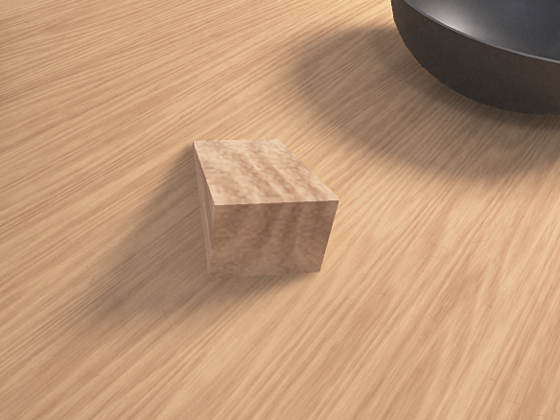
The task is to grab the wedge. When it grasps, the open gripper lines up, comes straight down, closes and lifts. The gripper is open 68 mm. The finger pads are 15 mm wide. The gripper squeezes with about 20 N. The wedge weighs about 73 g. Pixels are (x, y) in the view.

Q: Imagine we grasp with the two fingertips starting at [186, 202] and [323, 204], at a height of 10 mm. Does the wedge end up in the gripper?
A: Yes.
